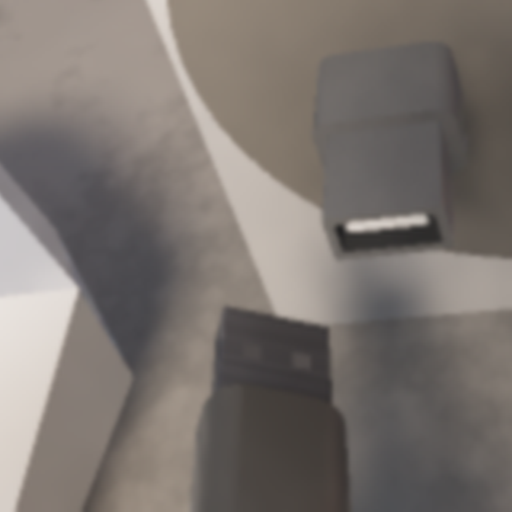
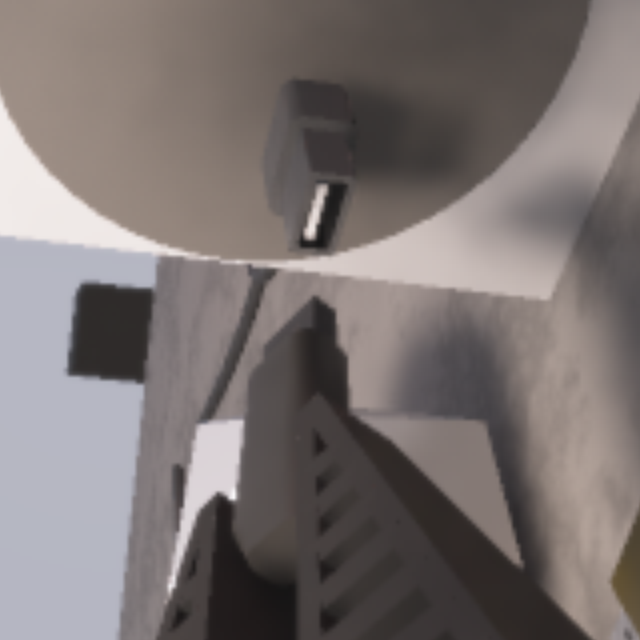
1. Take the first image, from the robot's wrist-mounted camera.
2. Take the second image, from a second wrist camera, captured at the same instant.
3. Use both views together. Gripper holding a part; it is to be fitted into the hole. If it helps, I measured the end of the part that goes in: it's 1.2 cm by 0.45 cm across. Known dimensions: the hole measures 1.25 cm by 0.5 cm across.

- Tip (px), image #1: [272, 329]
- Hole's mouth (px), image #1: [388, 234]
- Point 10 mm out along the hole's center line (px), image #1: [387, 311]
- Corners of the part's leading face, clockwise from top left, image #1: [224, 303], [329, 324], [319, 356], [215, 335]
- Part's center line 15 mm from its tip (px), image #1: [270, 452]
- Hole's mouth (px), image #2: [322, 215]
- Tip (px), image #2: [299, 328]
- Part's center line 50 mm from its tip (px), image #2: [290, 544]
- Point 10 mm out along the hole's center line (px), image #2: [331, 254]
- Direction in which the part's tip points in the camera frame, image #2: [0.15, -0.46, 0.88]
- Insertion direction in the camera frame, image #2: [0.01, -0.61, 0.80]
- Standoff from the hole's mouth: 12.5 mm
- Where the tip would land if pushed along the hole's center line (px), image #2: [290, 278]
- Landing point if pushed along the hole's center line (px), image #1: [283, 232]
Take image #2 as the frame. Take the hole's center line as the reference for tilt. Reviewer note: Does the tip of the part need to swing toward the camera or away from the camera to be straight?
The tip needs to swing 11° toward the camera.
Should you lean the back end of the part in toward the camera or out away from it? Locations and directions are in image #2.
away
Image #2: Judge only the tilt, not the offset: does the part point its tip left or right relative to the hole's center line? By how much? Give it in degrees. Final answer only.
Right, 6°
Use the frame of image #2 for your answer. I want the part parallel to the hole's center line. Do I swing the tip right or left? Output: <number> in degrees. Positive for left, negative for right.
6
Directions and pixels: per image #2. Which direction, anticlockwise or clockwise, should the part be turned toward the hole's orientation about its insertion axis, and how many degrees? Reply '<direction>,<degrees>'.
anticlockwise,29
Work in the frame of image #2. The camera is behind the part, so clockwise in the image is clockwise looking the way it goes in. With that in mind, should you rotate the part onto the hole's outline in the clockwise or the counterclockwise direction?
Rotate it in the counterclockwise direction.
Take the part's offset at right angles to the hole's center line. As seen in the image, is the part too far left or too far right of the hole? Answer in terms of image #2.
Too far left
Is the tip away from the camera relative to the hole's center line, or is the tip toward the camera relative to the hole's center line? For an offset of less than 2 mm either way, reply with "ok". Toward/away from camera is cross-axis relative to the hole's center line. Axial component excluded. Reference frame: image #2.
Away
